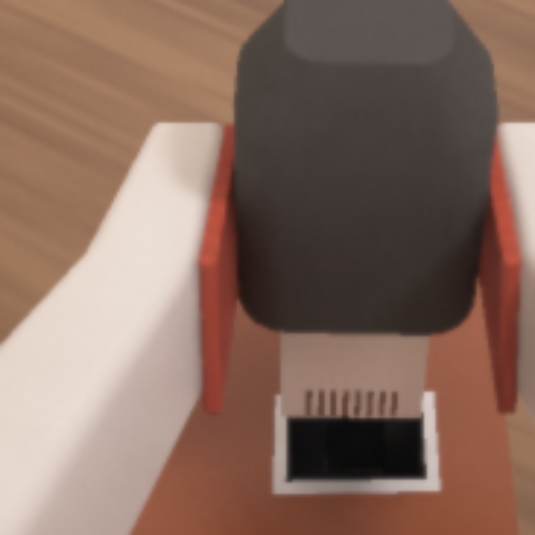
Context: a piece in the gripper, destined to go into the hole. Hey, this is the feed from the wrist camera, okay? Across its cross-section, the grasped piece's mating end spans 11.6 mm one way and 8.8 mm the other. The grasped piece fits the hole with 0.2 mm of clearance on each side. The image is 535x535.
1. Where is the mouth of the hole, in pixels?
(355, 441)

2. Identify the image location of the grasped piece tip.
(350, 383)

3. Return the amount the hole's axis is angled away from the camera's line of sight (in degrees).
29°

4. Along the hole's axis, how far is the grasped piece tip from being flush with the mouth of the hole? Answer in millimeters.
6.8 mm

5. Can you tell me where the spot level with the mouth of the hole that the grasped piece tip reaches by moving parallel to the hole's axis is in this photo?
(351, 426)

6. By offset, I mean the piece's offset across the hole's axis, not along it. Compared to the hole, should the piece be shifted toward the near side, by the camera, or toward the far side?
Toward the near side, 1.4 mm.

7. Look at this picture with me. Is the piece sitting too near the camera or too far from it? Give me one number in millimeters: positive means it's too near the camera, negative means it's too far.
-1.4 mm

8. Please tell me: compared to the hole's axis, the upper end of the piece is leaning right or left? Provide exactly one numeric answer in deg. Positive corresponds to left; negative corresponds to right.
-2

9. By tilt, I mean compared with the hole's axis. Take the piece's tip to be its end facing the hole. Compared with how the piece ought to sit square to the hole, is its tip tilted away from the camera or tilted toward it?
Toward it
